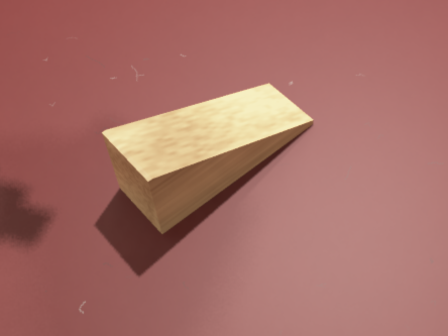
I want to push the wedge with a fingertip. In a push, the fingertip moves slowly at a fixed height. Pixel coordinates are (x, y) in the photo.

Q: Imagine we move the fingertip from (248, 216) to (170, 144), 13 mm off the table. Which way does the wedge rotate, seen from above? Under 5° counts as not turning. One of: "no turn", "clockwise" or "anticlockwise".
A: clockwise
